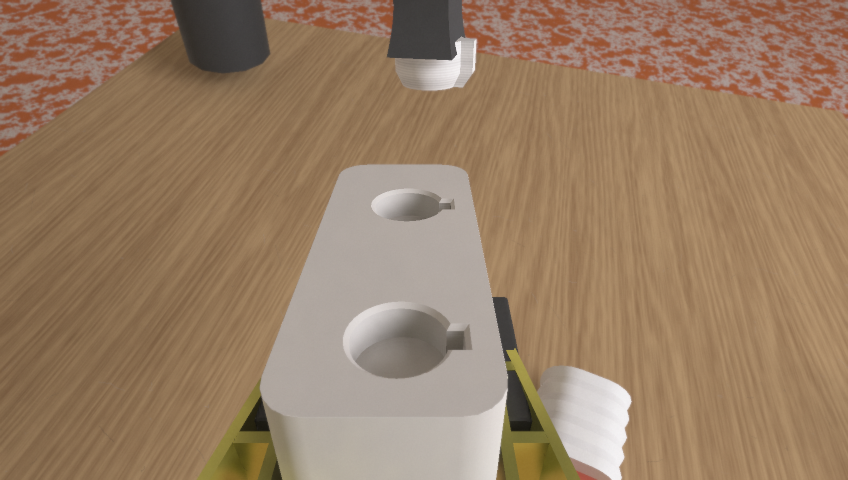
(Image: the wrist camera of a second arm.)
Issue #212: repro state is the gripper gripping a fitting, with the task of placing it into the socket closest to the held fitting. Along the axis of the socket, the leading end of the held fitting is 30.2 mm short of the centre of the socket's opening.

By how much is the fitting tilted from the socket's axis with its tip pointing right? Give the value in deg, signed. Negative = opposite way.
0
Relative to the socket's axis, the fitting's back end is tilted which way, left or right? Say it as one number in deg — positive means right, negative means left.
0
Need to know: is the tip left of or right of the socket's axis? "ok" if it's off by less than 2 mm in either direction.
Right
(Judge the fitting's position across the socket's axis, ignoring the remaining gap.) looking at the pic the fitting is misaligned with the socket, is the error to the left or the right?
to the right
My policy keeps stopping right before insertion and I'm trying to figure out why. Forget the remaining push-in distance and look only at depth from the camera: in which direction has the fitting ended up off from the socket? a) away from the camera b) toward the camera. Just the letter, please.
a
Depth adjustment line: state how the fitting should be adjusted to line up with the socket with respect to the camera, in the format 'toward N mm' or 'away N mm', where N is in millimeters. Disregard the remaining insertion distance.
toward 12.8 mm
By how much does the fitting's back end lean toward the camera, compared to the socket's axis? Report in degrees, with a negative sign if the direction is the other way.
0
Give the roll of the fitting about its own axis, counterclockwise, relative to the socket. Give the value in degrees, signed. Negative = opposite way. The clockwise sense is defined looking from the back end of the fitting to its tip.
-13
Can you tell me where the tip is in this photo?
[429, 83]
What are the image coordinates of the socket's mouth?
[407, 203]
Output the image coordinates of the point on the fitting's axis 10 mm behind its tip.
[429, 45]
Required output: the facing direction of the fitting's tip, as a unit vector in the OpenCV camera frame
[0.00, 0.86, 0.51]
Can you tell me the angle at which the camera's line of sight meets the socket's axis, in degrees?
64
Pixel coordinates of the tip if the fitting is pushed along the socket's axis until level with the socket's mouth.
[428, 185]
